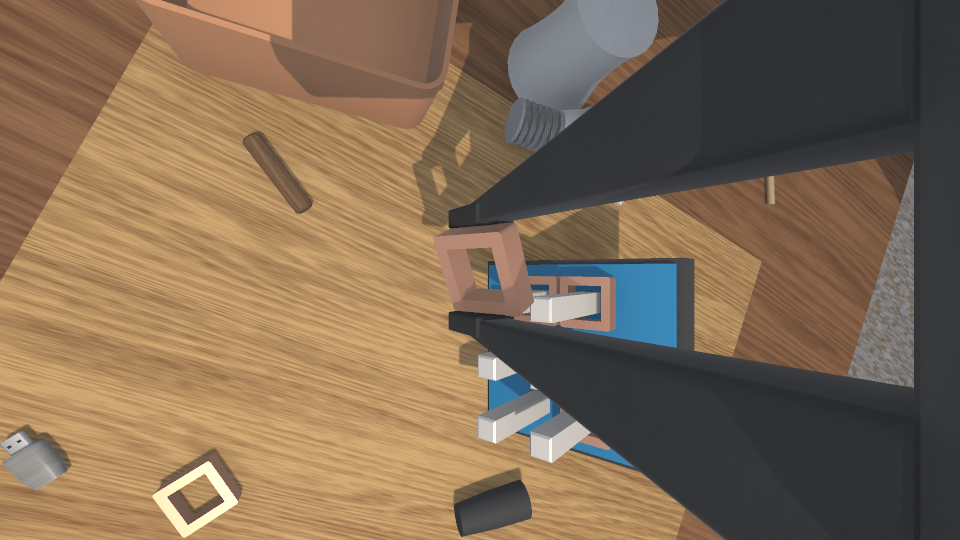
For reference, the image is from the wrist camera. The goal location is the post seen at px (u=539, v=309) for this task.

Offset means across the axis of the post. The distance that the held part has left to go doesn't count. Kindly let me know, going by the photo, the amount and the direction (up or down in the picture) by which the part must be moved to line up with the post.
Down, 16.9 mm

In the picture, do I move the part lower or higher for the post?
Move it lower in the picture.

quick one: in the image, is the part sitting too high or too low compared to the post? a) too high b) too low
a

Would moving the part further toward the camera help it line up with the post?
No

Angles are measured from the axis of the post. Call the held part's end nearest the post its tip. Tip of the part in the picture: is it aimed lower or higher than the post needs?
higher
